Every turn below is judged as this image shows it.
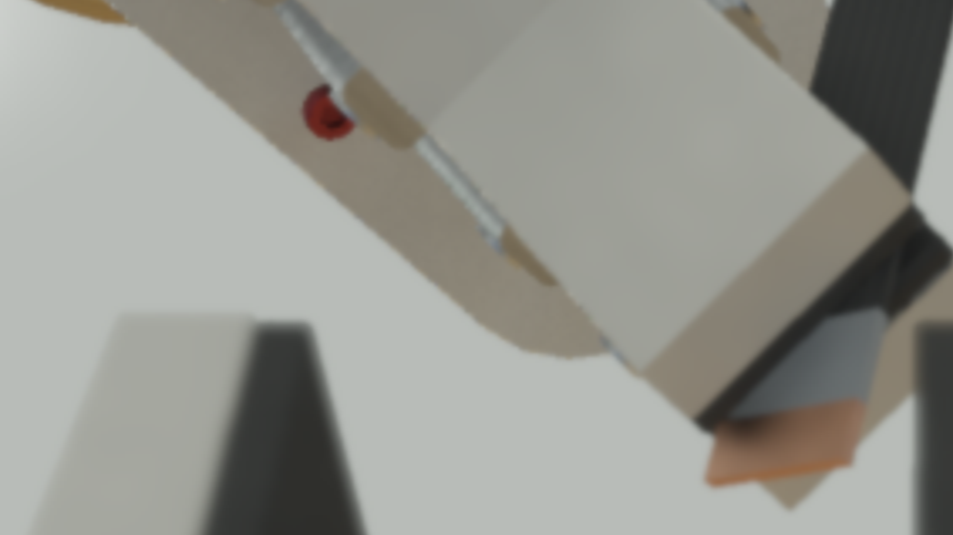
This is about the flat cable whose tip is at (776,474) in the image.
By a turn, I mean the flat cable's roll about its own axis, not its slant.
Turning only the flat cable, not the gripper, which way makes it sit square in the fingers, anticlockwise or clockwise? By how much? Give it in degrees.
4° clockwise
